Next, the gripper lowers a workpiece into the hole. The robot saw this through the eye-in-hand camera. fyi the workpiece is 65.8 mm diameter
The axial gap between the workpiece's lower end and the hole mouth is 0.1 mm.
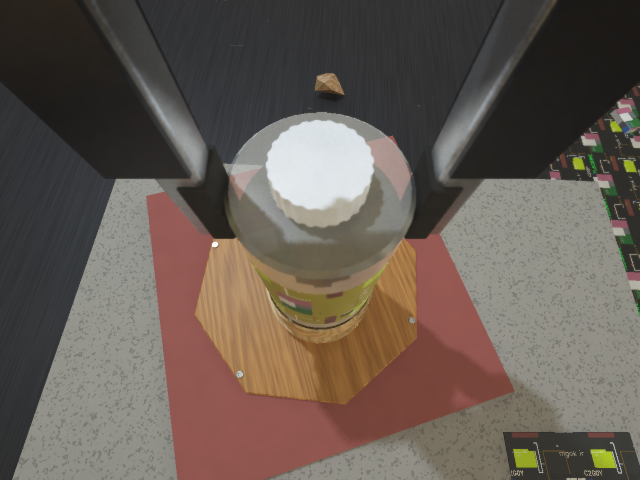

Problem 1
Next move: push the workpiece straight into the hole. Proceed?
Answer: Yes. It's lined up and straight, so push it straight in.
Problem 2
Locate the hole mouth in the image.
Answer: (319, 275)
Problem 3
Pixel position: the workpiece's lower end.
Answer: (320, 275)
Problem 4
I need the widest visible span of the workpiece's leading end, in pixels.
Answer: 96 px
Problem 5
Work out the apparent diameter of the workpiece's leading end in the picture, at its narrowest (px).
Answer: 92 px
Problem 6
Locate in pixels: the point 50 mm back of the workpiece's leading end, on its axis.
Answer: (320, 247)
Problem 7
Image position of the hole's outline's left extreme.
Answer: (266, 275)
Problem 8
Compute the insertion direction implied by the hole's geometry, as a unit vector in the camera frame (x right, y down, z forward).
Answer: [0.00, 0.38, 0.92]
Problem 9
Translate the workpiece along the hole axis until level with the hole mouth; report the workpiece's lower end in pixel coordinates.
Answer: (320, 275)
